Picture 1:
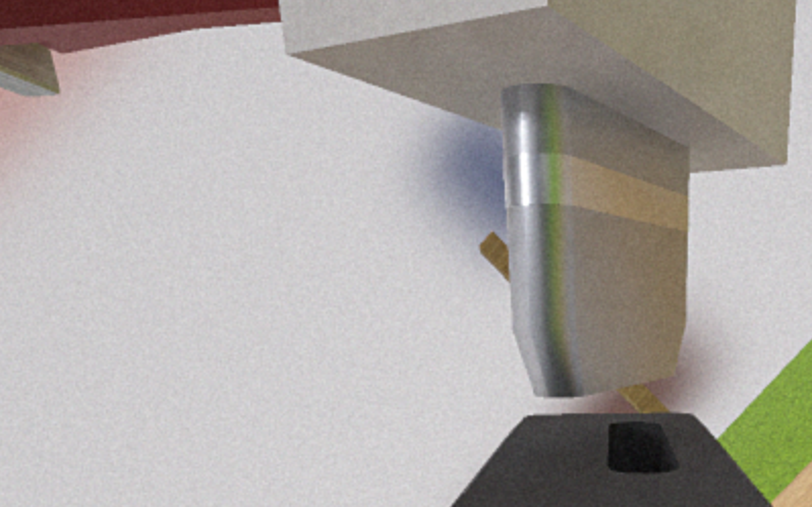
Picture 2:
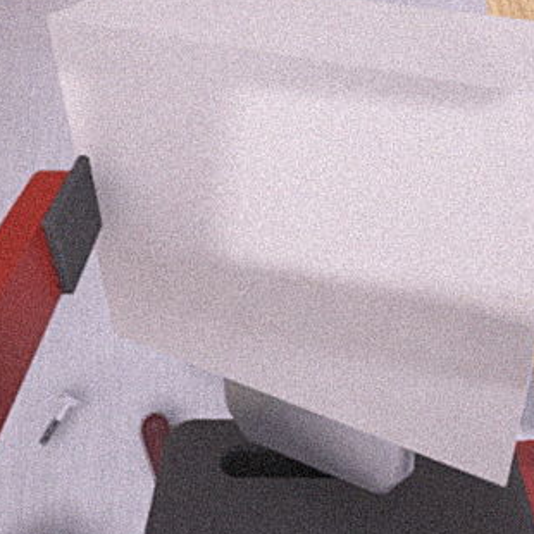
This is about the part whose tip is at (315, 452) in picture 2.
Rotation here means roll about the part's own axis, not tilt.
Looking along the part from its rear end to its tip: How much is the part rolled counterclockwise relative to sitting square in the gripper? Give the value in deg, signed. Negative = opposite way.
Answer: -24.6
